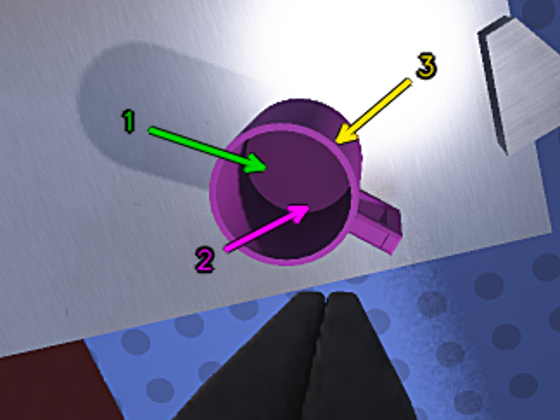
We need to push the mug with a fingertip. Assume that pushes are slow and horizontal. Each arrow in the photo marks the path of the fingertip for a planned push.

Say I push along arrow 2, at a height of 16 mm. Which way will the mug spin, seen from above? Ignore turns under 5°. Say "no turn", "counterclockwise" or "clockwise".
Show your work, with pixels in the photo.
The push goes from (226, 249) to (305, 208).
In the photo, it goes mostly right.
The center of mass is at (304, 177). Projected to the push's height, it's at (308, 169).
The push's line passes below the center of mass.
Pushing right, below the center of mass, turns it counterclockwise.
Answer: counterclockwise
